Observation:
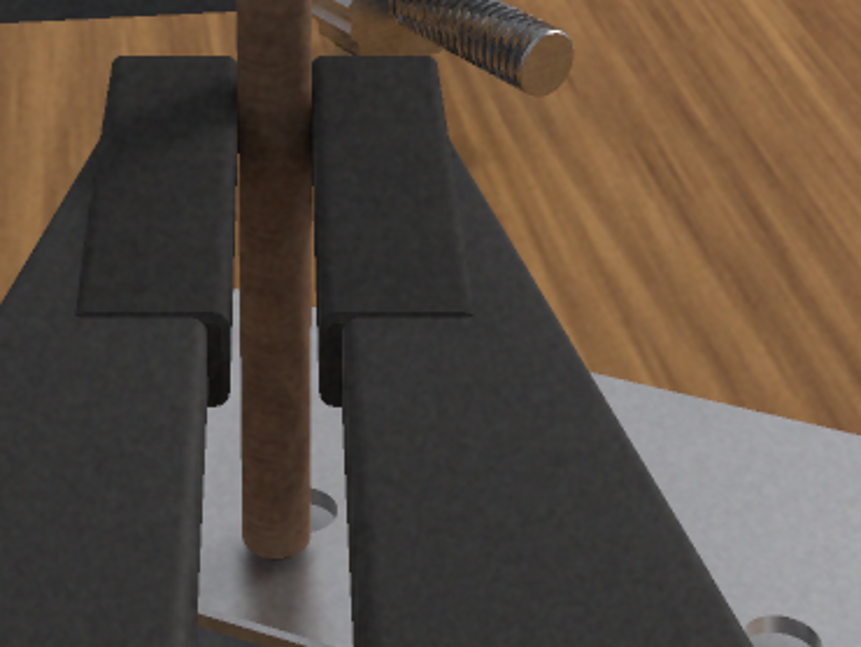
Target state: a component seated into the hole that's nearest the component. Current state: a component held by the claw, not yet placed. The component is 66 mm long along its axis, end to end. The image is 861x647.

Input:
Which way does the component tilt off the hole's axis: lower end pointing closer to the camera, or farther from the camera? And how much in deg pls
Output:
1° farther
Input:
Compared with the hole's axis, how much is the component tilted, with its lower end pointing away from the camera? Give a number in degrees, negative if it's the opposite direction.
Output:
1
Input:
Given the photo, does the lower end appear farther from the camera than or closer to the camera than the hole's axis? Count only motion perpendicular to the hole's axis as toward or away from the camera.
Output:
closer
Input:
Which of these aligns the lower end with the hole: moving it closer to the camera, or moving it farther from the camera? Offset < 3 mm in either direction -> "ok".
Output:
farther
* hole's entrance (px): (301, 509)
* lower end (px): (276, 541)
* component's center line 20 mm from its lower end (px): (275, 342)
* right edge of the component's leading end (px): (303, 541)
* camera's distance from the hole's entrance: 19.8 cm
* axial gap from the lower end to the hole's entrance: 0 mm
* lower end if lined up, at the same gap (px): (301, 507)
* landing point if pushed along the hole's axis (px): (276, 543)
